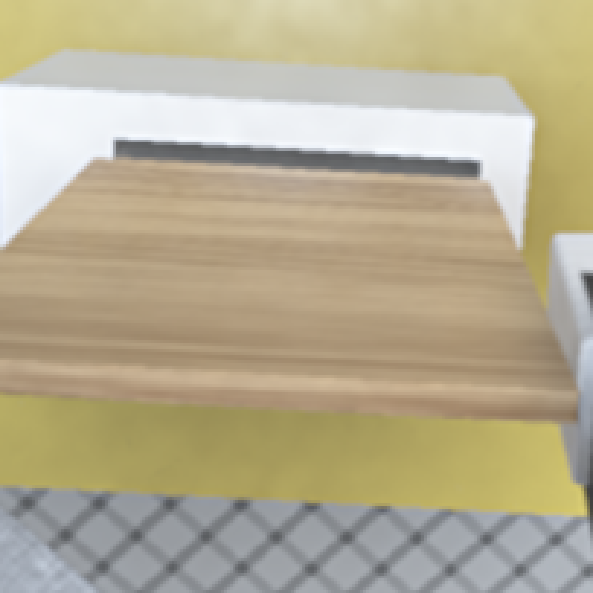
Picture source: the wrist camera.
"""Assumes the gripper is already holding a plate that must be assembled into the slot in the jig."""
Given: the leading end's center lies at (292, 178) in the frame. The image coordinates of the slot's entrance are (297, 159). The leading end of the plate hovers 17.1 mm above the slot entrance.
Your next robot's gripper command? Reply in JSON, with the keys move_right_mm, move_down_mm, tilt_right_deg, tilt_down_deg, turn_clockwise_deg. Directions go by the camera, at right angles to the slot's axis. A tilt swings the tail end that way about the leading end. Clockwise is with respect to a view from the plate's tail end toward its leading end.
{"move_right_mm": 0.0, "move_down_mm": 0.1, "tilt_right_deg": 0, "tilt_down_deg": 0, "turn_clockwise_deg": 0}

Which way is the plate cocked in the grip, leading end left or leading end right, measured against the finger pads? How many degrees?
left, 1°

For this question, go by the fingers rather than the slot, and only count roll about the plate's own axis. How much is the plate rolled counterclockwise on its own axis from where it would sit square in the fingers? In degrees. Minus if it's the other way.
-4

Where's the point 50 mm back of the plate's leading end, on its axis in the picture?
(271, 259)

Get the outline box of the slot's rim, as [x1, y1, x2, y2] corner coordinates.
[112, 137, 481, 180]

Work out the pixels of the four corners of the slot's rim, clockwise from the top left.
(112, 137), (481, 159), (479, 180), (112, 159)

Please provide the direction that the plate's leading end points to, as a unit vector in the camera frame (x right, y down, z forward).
[-0.01, -0.31, 0.95]

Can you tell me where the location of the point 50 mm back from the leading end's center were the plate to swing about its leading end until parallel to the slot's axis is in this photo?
(271, 258)

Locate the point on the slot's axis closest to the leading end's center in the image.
(292, 179)

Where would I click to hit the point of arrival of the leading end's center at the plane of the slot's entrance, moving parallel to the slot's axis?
(297, 158)

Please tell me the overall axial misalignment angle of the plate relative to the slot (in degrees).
0°
